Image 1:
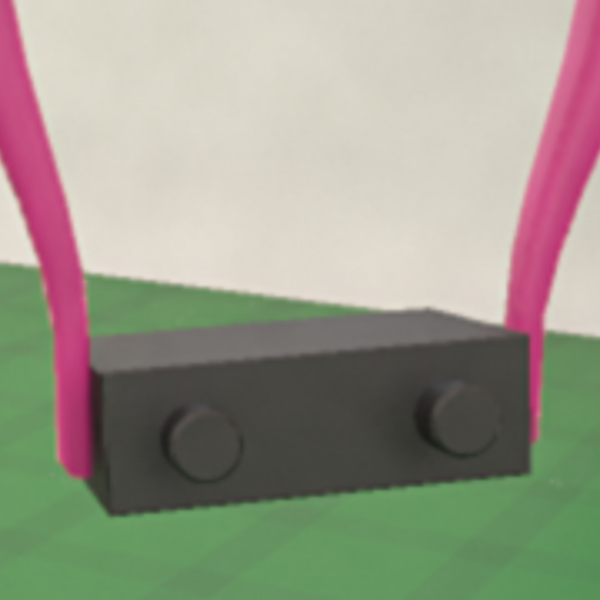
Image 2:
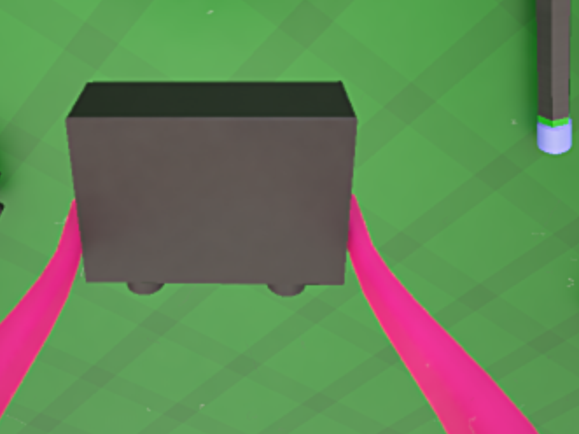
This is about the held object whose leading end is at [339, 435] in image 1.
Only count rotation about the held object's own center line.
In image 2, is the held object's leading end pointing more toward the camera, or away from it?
away
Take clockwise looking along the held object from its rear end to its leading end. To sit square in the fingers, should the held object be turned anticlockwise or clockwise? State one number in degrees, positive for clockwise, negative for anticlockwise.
-3
